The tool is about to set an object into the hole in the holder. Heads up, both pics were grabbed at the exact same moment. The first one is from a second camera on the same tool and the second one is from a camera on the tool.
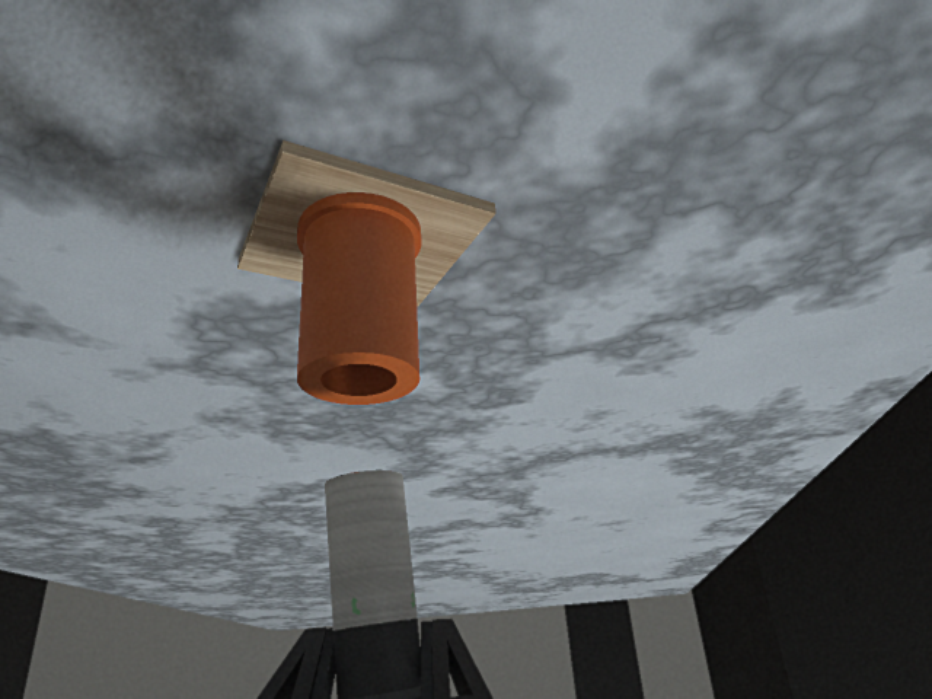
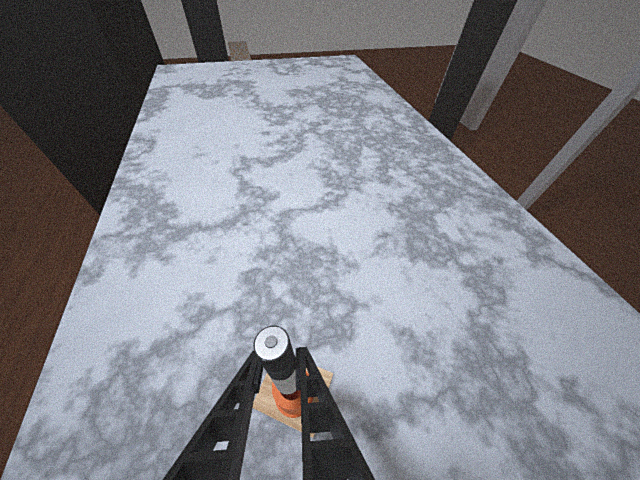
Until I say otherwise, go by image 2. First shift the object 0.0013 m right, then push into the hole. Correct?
No. Tilt the object's rear end 5 degrees right and 4 degrees down in the image, pivoting on its tip. Then make that move, and slide it straight in.
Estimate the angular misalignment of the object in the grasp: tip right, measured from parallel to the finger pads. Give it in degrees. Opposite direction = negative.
+4
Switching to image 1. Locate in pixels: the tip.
(364, 479)
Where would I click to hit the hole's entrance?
(359, 380)
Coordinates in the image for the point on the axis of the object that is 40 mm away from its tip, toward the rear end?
(379, 664)
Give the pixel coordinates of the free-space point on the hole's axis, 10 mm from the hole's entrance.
(358, 417)
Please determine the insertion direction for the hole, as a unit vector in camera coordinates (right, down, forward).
[-0.07, -0.88, 0.47]
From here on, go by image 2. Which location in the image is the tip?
(288, 379)
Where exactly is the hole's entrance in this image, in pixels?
(291, 386)
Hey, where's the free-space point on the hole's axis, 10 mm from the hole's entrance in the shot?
(291, 383)
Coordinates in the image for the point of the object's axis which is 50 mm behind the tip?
(276, 353)
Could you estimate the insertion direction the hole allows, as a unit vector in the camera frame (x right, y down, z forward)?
[-0.02, 0.62, 0.79]
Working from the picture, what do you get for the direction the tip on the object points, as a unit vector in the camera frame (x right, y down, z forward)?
[0.06, 0.68, 0.74]
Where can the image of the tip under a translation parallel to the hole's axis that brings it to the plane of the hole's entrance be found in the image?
(290, 386)
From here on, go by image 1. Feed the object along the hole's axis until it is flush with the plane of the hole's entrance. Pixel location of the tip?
(364, 380)
